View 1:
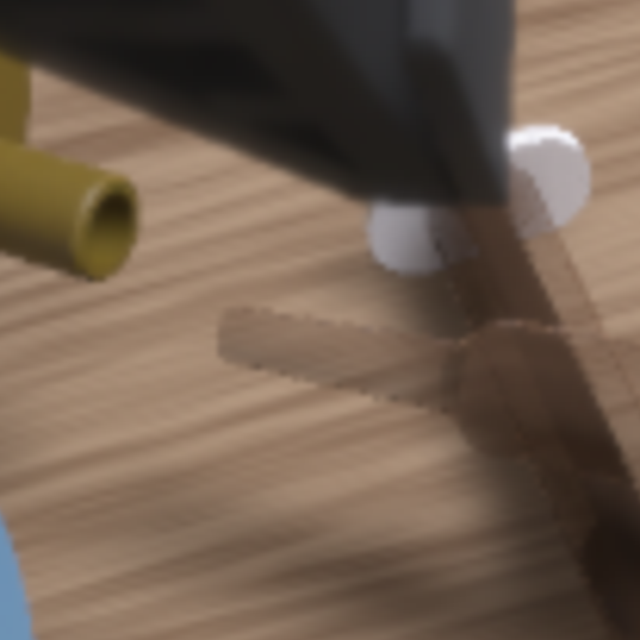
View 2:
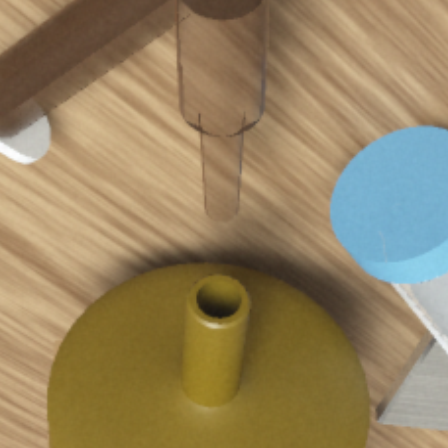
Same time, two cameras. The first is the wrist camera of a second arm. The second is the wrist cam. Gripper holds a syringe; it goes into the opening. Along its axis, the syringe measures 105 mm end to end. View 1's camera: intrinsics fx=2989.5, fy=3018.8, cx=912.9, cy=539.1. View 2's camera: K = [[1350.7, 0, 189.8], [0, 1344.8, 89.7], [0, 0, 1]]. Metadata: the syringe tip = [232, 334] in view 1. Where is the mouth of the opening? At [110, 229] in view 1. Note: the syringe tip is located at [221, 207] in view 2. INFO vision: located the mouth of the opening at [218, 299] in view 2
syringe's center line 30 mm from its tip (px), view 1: [582, 402]
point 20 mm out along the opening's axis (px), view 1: [339, 299]
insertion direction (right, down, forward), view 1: [-0.92, -0.28, 0.28]
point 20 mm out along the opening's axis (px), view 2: [228, 204]
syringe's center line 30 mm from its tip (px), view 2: [222, 61]
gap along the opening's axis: 8.5 mm
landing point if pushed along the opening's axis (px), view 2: [217, 246]
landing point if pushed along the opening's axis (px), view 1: [139, 305]

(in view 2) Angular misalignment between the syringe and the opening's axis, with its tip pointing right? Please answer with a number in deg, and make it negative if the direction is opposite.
+2.9

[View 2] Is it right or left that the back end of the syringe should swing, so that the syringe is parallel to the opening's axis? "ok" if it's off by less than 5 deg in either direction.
ok

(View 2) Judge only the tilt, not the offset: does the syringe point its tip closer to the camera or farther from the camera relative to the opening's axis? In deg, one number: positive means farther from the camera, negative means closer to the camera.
+5.0

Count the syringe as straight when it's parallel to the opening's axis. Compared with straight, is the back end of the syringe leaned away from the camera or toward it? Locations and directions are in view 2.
Toward the camera

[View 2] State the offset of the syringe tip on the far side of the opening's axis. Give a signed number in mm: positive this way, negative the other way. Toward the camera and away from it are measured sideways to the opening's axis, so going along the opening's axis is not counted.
+8.3

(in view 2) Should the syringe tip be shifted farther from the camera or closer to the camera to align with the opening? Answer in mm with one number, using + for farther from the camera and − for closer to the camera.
-8.3
